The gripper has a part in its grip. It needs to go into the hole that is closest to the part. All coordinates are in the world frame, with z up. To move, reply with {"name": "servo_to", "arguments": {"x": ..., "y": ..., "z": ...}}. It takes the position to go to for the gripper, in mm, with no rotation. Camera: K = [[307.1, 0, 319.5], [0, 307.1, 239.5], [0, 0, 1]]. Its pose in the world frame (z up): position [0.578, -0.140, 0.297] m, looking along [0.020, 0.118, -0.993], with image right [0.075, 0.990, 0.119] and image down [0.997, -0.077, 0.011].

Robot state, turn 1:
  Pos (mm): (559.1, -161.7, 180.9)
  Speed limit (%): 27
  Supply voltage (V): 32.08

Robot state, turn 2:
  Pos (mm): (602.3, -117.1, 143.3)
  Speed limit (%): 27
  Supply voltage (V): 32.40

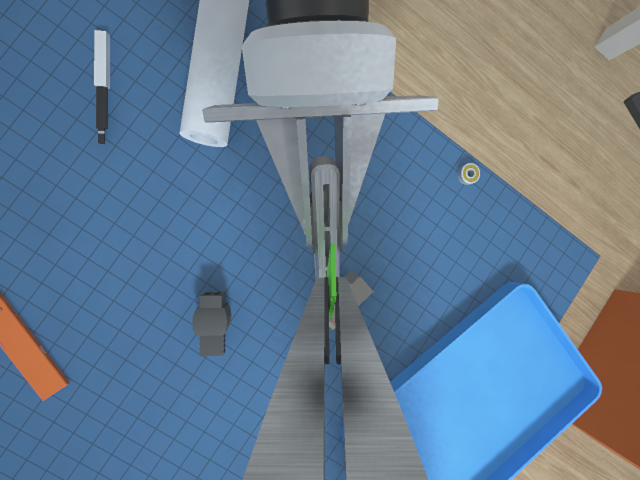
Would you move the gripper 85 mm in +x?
{"name": "servo_to", "arguments": {"x": 687.3, "y": -117.1, "z": 143.3}}
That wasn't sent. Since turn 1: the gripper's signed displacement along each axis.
(43.2, 44.6, -37.6)
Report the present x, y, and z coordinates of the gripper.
(602.3, -117.1, 143.3)
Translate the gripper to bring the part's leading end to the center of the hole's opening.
{"name": "servo_to", "arguments": {"x": 598.3, "y": -116.7, "z": 131.8}}
